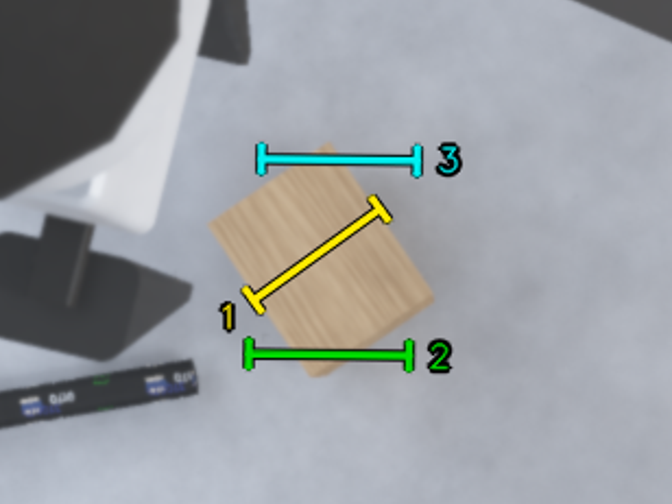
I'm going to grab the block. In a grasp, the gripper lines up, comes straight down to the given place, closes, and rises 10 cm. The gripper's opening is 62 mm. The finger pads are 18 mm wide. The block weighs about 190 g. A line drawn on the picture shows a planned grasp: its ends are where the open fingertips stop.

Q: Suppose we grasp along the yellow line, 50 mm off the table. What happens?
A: It's held firmly, and lifts cleanly.
